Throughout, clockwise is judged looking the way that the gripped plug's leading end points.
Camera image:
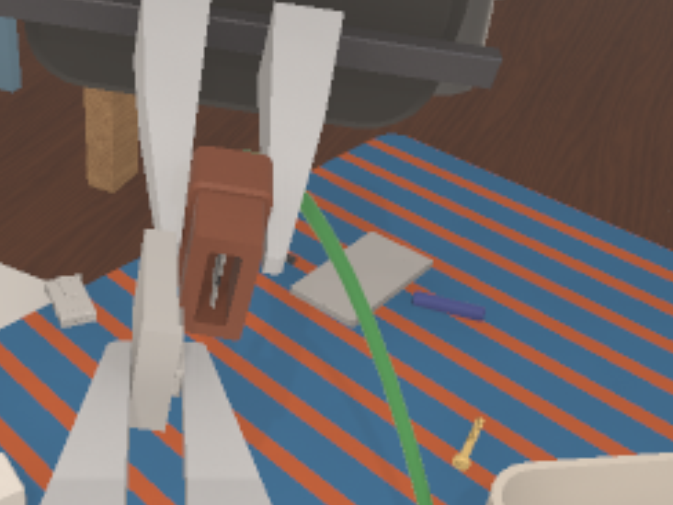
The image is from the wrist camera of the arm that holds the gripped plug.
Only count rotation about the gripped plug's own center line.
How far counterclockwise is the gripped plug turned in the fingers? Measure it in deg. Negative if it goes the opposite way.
-8
